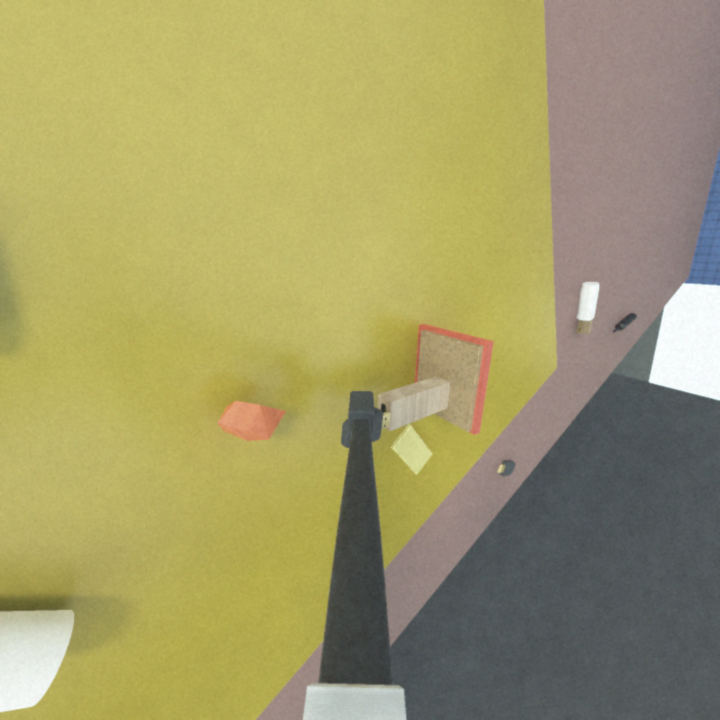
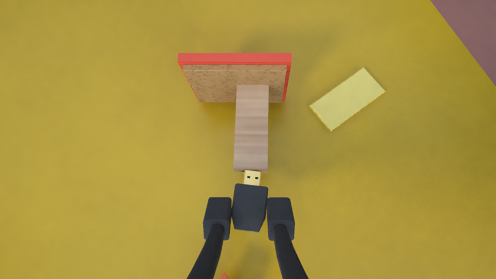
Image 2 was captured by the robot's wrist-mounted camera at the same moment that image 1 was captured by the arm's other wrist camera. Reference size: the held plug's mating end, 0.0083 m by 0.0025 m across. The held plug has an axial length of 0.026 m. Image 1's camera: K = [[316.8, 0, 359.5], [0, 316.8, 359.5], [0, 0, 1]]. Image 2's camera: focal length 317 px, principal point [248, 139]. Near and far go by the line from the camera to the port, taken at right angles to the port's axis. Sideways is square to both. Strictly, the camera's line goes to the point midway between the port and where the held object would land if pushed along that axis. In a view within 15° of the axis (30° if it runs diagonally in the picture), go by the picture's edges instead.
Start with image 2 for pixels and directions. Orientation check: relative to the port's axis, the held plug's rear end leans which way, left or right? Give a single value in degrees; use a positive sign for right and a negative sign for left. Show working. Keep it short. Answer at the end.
Tip at [253, 171]
20 mm back along its center line: [248, 215]
If it were straight, that would be at [252, 216]
The difference has a component of 4.0 px left
At about 2.28 px/mm, that's 4.0 / 2.28 = 1.8 mm
Its rear end leans asin(1.8 / 20) = 5° that way, so its tip points right
Answer: -5

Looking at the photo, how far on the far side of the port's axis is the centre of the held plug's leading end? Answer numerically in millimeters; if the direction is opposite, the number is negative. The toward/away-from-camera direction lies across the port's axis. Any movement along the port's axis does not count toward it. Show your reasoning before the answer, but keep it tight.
Image 2: tip at [253, 171], port at [250, 171]
Image 1: tip at [388, 419], port at [383, 412]
Let g be the gap along the axis, d the offset away from image 2's camera, and s the offset to the right in image 2
s ≈ 1.3 mm
In image 2 it looks -0.1 mm out along the axis: 0.99 g + 0.16 d = -0.1
In image 1 it looks 3.6 mm across the axis (down is positive): -0.61 d + 0.79 s = 3.6
Solving: g = 0.6 mm, d = -4.2 mm
Answer: -4.2

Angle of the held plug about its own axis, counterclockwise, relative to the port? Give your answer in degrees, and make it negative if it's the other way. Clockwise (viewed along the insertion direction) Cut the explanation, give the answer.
-2

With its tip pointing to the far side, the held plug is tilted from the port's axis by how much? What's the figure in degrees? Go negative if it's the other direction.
5
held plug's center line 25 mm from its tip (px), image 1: [347, 434]
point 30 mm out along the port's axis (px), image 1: [329, 432]
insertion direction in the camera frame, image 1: [0.81, -0.18, 0.55]
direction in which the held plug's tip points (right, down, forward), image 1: [0.75, -0.13, 0.65]
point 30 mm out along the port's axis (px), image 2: [248, 238]
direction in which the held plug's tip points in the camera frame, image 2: [0.12, -0.93, 0.34]
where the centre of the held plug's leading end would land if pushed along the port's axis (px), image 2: [253, 170]
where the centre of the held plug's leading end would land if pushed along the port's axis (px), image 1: [389, 419]

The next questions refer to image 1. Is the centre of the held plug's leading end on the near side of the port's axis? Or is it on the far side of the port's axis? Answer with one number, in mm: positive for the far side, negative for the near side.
-2.5

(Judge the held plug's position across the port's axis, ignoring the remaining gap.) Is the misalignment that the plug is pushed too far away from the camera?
No
